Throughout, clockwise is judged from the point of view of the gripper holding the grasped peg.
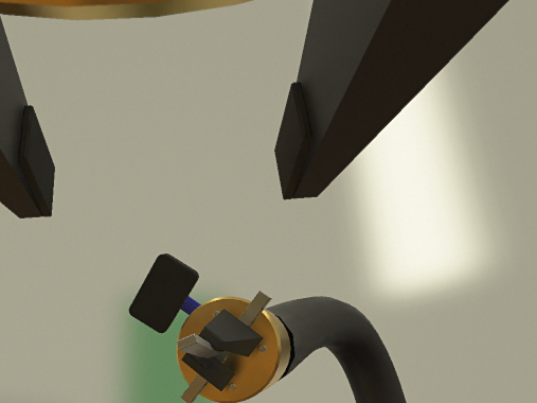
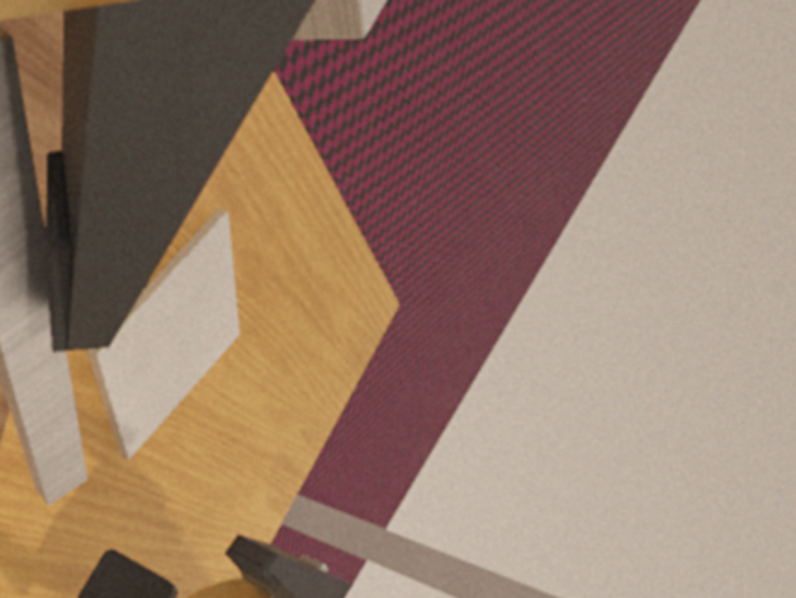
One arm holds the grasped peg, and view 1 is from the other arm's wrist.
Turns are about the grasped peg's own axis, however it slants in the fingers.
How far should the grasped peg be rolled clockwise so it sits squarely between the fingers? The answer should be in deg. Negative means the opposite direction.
+30
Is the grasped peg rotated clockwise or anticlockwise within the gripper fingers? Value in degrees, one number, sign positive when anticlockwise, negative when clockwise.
+30
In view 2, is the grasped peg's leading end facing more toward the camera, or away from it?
Away
